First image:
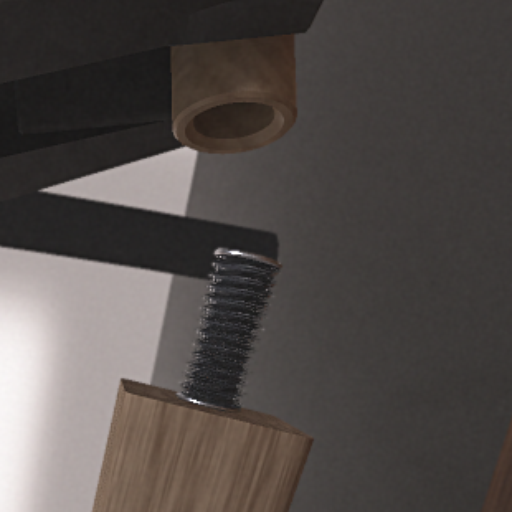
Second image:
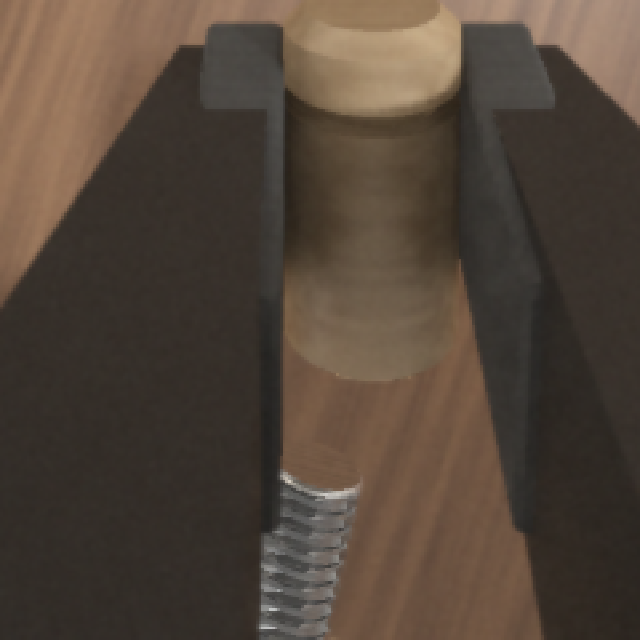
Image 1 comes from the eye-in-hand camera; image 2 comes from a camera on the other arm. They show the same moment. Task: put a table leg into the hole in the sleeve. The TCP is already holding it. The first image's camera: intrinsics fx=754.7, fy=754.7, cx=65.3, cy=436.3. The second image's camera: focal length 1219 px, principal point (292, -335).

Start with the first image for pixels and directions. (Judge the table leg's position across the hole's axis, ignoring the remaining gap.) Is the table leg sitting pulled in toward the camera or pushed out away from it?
Pushed out away from the camera, 4.4 mm.
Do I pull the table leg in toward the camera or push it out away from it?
Pull it in toward the camera, 4.4 mm.
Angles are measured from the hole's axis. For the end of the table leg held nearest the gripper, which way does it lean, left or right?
left
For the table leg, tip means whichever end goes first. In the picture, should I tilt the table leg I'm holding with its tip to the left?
Yes
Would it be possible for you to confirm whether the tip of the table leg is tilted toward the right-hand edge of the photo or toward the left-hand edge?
It is tilted toward the right-hand edge.
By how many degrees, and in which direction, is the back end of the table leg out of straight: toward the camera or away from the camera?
11°, away from the camera
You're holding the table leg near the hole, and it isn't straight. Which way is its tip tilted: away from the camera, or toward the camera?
toward
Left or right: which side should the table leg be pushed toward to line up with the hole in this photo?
left
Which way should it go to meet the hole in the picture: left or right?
Left
